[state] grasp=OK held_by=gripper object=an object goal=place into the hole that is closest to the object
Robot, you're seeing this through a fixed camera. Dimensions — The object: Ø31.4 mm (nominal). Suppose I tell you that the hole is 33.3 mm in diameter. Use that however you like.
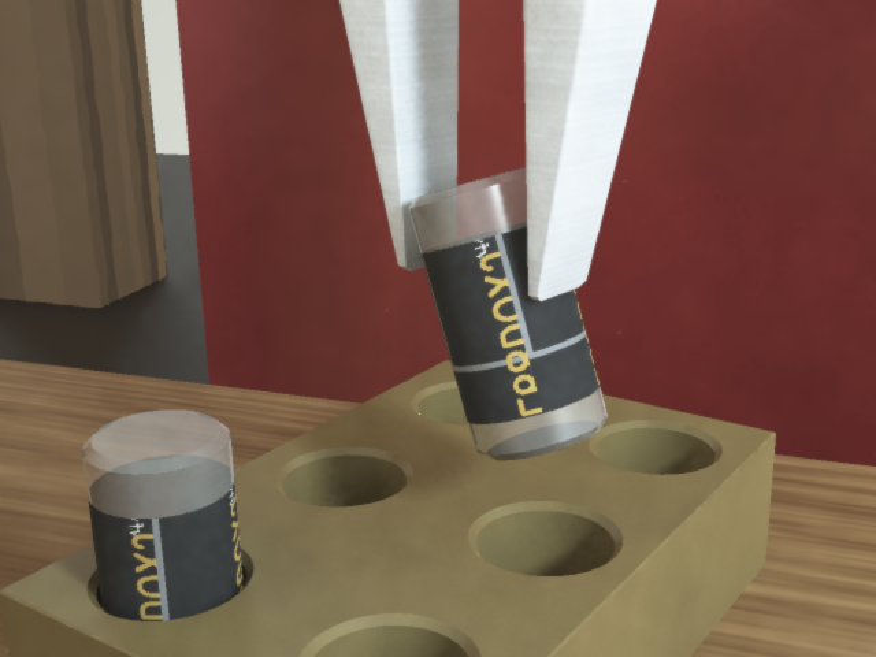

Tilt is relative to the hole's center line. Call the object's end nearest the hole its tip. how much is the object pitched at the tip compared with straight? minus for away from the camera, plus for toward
+11°
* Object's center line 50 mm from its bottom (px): (486, 230)
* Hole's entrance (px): (545, 536)
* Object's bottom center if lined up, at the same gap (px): (546, 438)
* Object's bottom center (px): (543, 440)
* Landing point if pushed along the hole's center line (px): (542, 537)
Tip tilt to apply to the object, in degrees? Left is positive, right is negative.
+15°
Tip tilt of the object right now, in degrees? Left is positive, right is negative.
-15°
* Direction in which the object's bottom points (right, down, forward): [0.27, 0.96, 0.11]
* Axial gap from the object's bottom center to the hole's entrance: 2.53 cm
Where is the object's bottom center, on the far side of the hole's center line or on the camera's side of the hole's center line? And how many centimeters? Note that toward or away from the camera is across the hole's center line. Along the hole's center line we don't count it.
Camera's side, 0.07 cm
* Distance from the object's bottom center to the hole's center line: 0.10 cm
